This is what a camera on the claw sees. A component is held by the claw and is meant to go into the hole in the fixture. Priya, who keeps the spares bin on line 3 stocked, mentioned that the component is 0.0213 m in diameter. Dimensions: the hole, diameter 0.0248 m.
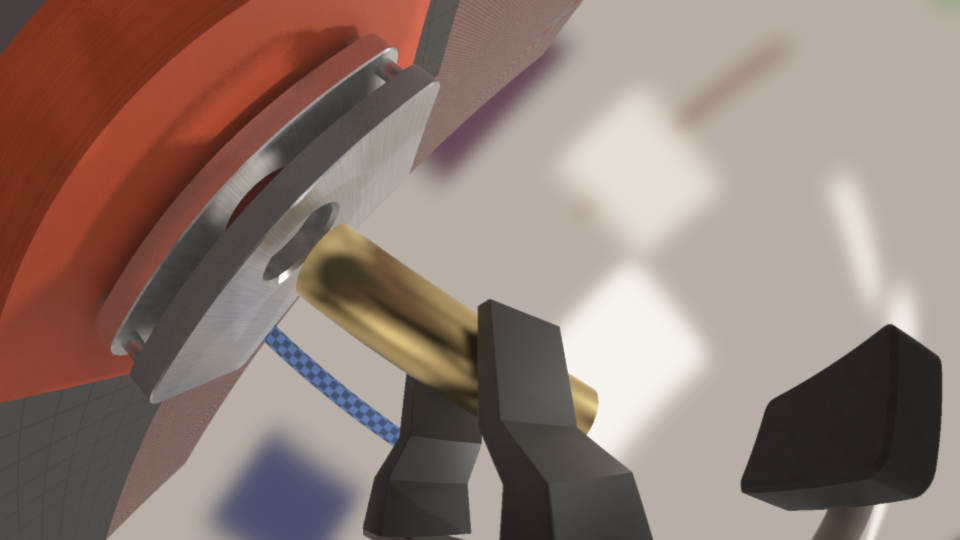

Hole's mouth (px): (301, 245)
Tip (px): (324, 260)
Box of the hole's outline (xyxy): [265, 206, 335, 284]
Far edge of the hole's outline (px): (310, 253)
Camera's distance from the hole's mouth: 8.8 cm
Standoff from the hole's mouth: 6.3 mm
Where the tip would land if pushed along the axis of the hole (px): (306, 243)

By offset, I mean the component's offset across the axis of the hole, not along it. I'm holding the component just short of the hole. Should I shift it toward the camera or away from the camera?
I should shift it toward the camera.

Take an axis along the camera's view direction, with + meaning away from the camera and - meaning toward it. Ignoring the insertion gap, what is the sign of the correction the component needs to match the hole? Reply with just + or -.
-

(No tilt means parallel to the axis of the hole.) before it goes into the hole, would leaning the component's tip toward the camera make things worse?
no

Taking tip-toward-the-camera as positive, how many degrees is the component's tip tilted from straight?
-9 degrees

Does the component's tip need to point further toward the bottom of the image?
No

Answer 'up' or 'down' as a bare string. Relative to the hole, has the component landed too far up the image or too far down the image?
up

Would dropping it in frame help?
Yes
